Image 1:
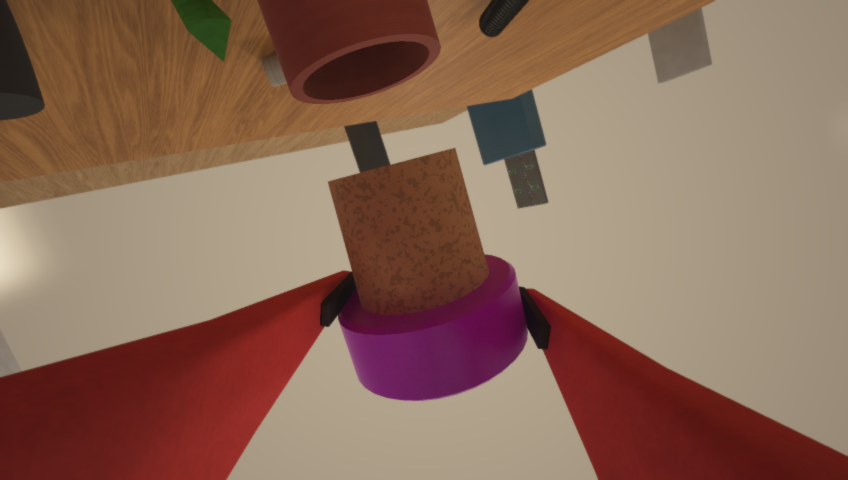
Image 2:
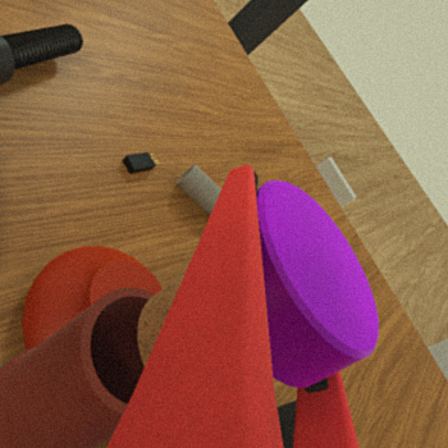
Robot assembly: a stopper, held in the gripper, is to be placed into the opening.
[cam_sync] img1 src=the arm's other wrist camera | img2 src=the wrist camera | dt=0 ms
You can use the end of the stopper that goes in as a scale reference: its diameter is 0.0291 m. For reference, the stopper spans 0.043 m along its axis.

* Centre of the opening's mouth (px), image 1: (367, 74)
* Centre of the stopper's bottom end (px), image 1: (391, 164)
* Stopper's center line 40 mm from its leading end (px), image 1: (437, 332)
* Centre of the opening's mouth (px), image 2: (139, 347)
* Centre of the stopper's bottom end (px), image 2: (183, 344)
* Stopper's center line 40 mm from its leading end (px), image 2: (312, 265)
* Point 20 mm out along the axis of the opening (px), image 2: (186, 317)
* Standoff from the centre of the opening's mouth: 2.12 cm
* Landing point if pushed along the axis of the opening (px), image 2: (131, 376)
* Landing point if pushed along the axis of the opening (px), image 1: (358, 63)

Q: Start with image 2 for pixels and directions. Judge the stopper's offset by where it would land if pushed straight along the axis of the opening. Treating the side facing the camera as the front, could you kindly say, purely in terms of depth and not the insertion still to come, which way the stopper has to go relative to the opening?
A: Toward the back

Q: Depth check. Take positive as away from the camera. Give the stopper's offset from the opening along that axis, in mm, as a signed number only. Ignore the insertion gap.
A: -6.2

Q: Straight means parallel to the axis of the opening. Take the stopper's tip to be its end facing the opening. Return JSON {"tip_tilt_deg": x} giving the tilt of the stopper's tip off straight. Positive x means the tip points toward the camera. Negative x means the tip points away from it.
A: {"tip_tilt_deg": 5.1}

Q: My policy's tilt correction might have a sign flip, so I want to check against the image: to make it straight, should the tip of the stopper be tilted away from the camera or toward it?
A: The tip should be tilted away from the camera.
